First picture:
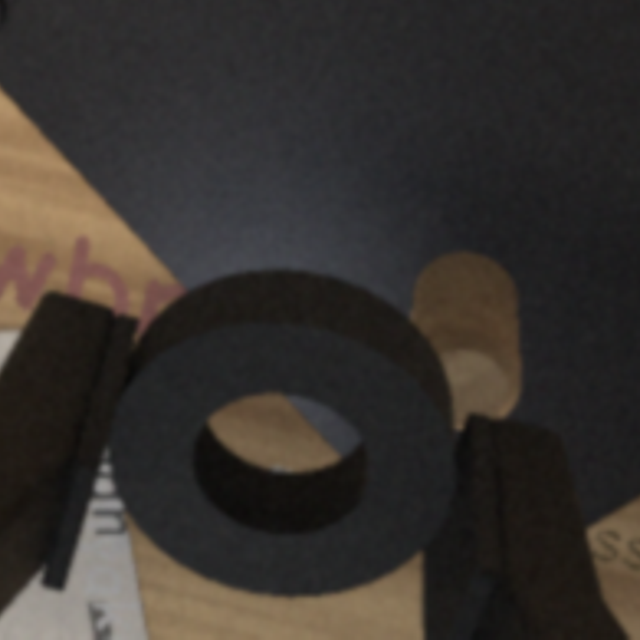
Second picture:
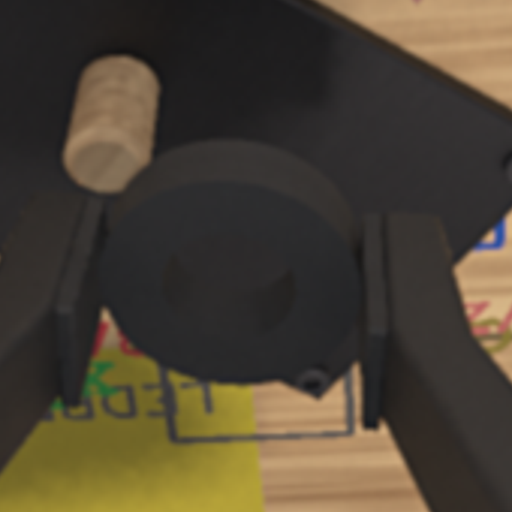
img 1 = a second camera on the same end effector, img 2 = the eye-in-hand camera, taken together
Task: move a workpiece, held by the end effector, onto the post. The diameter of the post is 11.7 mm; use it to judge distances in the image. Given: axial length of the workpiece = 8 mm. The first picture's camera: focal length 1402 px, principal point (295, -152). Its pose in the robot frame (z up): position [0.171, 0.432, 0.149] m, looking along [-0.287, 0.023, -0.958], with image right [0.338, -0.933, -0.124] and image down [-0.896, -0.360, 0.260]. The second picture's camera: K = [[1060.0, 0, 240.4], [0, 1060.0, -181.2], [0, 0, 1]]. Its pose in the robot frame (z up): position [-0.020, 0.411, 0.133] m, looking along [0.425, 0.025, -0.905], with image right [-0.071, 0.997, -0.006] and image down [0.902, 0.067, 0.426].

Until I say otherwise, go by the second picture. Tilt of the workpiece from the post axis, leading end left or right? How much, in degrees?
4.5° right
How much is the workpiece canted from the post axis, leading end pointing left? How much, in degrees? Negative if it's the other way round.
-4.5
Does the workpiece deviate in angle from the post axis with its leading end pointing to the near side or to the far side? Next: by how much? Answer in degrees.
4.1° to the far side
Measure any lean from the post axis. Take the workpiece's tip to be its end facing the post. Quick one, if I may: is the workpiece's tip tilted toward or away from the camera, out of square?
Away
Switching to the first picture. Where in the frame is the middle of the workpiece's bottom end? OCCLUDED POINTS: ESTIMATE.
(287, 405)
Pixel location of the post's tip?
(463, 388)
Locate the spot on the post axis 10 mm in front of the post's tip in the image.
(462, 453)
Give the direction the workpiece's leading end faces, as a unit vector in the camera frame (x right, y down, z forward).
[0.08, -0.35, 0.93]
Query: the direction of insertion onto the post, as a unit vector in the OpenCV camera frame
[0.12, -0.26, 0.96]
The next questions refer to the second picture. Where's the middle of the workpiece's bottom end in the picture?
(234, 241)
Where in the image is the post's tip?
(105, 167)
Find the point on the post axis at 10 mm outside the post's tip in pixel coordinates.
(96, 223)
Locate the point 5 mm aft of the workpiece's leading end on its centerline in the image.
(230, 271)
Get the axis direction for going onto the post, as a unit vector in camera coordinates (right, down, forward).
[0.01, -0.43, 0.90]
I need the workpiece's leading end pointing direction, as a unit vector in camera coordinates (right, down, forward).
[0.08, -0.35, 0.93]
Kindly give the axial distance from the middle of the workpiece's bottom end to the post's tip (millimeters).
12.2
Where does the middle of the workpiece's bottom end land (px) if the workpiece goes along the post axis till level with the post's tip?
(235, 171)
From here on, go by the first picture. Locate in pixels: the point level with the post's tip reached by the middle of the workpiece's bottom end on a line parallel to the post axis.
(302, 329)
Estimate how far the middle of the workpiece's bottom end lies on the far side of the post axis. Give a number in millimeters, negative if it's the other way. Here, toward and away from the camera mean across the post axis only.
-4.2
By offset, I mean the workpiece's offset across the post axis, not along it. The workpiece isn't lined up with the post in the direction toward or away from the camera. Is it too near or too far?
Too near
